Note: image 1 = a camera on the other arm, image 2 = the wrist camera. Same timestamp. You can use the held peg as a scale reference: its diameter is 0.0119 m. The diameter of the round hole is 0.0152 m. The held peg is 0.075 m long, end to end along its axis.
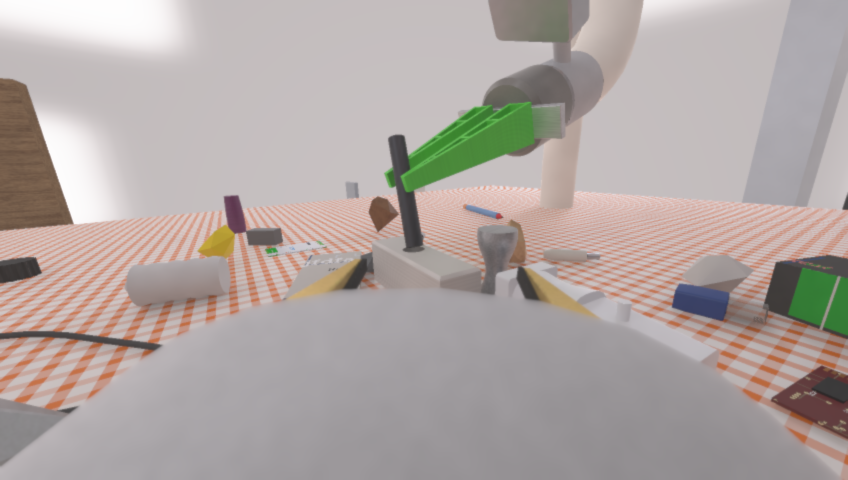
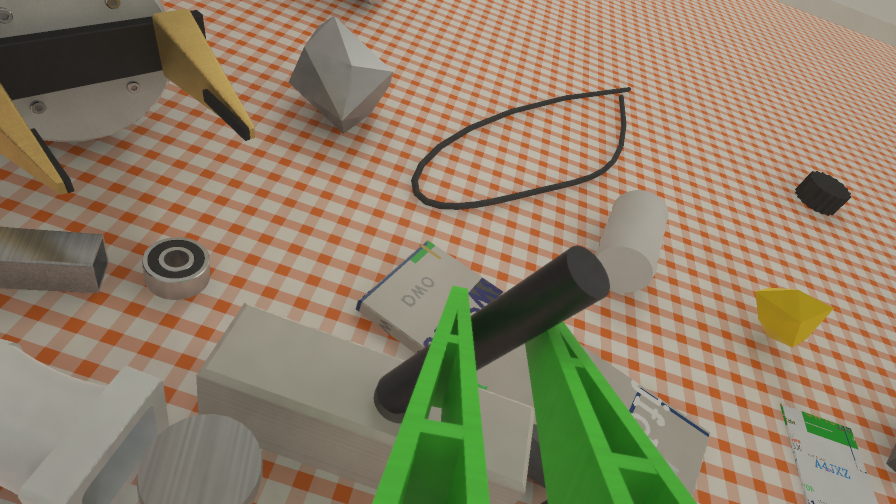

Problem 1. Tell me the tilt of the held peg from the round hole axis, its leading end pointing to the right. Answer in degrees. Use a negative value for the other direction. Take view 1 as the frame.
7
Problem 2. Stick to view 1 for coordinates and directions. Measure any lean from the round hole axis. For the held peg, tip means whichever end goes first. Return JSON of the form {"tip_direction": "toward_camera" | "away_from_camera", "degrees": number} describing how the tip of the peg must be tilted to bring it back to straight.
{"tip_direction": "away_from_camera", "degrees": 19}
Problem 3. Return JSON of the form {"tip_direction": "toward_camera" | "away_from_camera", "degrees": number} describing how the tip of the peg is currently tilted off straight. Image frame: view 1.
{"tip_direction": "toward_camera", "degrees": 19}
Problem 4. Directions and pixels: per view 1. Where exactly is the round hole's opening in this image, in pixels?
(413, 249)
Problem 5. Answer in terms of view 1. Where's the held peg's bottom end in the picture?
(414, 246)
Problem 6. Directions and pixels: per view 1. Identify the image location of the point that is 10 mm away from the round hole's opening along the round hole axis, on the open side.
(412, 234)
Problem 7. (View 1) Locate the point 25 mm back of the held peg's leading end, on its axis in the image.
(408, 210)
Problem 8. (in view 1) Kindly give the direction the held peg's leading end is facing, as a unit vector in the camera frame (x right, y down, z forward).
[0.17, 0.98, -0.06]
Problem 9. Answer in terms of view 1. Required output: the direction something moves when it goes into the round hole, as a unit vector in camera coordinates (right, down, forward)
[0.03, 0.96, 0.27]
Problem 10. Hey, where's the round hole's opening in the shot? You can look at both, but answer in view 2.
(399, 399)
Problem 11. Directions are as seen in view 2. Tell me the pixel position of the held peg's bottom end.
(394, 393)
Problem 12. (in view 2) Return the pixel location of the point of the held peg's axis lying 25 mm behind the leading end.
(444, 362)
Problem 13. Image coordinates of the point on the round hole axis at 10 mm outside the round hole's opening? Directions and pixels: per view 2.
(407, 381)
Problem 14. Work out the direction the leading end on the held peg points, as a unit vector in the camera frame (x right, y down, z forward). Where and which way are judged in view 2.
[-0.57, 0.48, 0.66]
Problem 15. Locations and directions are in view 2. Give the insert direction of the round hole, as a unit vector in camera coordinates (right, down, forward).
[-0.27, 0.67, 0.69]
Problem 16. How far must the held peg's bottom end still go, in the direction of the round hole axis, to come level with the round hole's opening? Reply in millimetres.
2 mm
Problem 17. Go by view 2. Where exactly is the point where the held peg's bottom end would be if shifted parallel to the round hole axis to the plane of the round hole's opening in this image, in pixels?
(393, 397)
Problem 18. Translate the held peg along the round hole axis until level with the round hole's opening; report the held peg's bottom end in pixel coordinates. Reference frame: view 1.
(415, 249)
